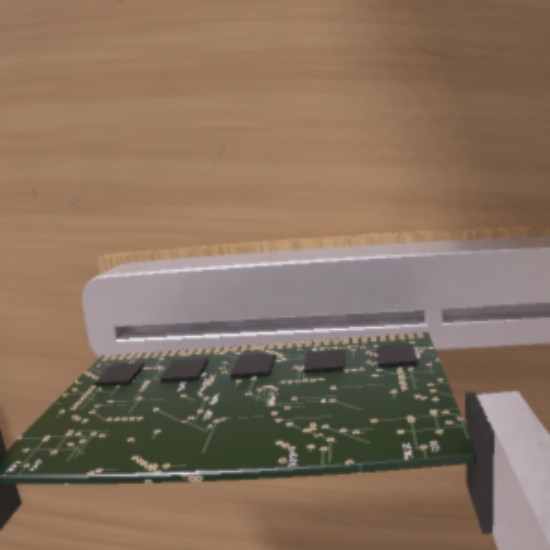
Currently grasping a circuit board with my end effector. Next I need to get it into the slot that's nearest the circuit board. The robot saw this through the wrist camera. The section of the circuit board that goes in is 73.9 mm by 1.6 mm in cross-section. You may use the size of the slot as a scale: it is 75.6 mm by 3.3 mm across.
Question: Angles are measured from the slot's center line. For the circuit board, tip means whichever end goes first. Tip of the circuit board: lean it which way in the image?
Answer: Right

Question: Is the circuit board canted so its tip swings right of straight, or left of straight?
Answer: Left

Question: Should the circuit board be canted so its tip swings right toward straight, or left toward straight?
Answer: Right

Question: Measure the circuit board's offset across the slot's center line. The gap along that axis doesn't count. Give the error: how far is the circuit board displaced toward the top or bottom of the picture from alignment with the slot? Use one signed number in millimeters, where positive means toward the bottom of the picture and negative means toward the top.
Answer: +1.9 mm

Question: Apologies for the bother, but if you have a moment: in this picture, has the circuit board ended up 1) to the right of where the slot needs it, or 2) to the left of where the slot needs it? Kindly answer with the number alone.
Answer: 1
